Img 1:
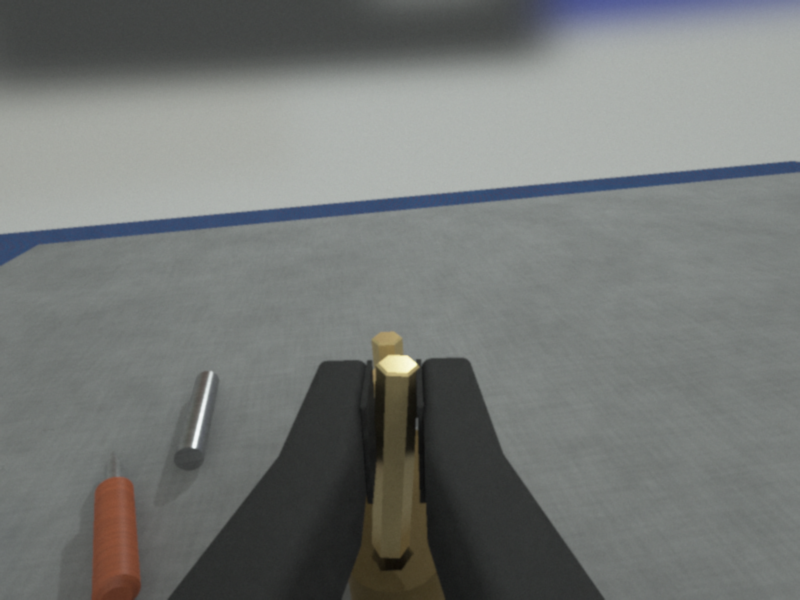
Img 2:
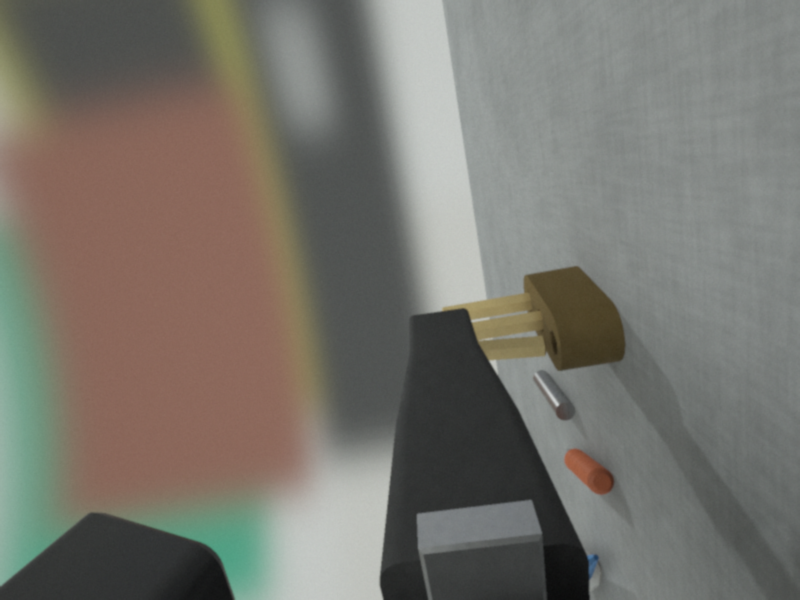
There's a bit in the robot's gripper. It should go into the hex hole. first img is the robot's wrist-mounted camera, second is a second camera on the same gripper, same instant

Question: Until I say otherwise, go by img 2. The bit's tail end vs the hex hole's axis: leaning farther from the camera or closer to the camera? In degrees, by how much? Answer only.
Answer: 3° closer
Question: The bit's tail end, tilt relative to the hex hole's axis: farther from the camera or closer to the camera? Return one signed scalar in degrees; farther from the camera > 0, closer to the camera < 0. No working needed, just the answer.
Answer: -3
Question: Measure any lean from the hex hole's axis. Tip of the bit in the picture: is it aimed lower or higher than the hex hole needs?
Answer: lower
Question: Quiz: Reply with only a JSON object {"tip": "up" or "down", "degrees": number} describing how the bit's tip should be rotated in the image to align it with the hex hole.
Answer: {"tip": "up", "degrees": 5}
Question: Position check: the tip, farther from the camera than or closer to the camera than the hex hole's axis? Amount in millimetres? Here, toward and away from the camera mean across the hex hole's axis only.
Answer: 1 mm closer
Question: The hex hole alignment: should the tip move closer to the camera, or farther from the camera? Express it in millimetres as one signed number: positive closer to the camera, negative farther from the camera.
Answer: -1
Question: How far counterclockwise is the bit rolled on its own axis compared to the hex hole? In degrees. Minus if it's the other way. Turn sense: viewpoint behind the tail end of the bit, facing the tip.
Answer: 0
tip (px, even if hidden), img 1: [390, 545]
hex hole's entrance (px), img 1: [391, 554]
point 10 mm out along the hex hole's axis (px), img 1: [388, 522]
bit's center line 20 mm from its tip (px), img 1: [393, 476]
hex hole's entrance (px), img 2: [553, 342]
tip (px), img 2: [543, 346]
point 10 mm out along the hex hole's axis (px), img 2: [526, 347]
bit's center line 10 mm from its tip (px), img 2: [515, 348]
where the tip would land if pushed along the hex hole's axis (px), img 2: [554, 344]
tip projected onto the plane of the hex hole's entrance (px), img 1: [391, 558]
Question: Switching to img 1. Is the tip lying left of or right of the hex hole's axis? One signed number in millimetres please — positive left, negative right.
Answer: 0
